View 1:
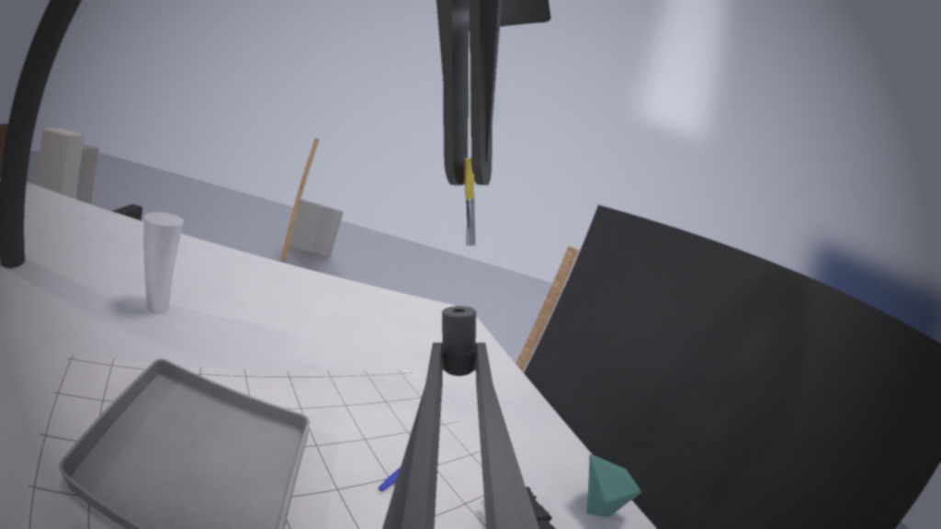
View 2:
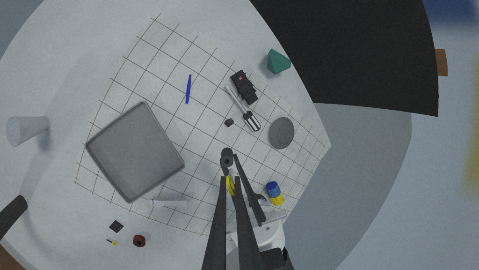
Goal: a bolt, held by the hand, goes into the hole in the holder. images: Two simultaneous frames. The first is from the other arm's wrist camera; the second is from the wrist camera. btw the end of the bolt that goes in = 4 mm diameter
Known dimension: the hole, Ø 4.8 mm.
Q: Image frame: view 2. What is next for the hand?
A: Move the bolt 3.6 mm to the left and 2.6 mm away from the viewer. Then slide it straight in.

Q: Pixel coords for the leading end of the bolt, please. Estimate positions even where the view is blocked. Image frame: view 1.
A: (470, 245)

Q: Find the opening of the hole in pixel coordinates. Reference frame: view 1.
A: (458, 310)

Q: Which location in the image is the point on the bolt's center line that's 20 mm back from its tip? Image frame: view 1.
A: (469, 188)

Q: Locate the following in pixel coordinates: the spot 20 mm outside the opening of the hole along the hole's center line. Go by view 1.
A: (458, 255)

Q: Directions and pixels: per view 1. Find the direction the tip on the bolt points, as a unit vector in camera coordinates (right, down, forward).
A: [0.03, 0.98, 0.17]

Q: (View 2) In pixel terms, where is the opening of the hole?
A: (226, 161)

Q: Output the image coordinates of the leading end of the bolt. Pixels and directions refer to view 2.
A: (231, 170)

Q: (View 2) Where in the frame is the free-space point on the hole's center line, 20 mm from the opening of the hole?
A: (226, 171)

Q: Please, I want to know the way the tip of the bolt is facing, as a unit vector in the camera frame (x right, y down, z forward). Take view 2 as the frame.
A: [-0.01, -0.28, 0.96]

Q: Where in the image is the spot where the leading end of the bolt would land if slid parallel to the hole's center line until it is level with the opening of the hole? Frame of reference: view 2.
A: (230, 159)

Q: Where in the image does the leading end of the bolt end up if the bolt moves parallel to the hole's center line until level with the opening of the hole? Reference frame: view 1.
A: (470, 309)
